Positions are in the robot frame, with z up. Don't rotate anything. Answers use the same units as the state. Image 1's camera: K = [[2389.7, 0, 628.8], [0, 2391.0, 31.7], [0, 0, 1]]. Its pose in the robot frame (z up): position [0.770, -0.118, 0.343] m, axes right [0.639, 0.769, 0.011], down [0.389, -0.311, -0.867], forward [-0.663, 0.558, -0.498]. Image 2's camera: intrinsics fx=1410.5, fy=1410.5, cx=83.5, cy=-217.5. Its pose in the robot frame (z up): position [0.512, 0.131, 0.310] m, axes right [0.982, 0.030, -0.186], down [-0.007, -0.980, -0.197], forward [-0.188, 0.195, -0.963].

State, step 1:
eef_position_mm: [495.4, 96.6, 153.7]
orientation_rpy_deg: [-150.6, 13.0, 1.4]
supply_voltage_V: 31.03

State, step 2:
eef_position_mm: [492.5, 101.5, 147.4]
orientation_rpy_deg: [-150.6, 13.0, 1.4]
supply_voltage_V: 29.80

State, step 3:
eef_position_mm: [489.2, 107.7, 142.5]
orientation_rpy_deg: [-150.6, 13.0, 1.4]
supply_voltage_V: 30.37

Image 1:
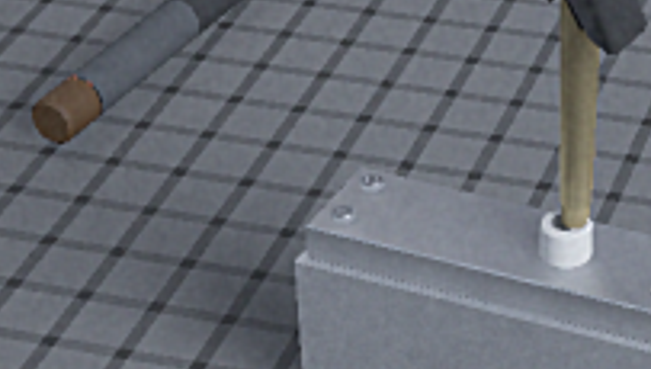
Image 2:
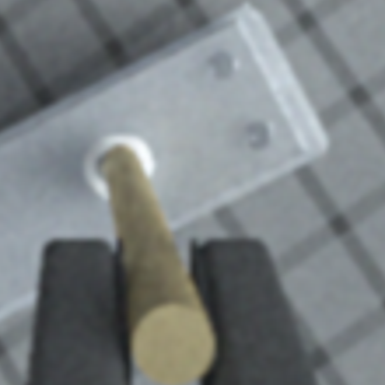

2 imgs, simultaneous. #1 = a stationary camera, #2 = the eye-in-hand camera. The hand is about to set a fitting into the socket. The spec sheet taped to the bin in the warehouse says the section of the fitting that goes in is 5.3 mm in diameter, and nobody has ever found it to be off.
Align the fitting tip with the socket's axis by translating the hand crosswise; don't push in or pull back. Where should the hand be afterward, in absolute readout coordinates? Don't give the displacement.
[488.0, 106.4, 142.5]
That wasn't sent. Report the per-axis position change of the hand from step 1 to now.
[-6.2, 11.1, -11.2]
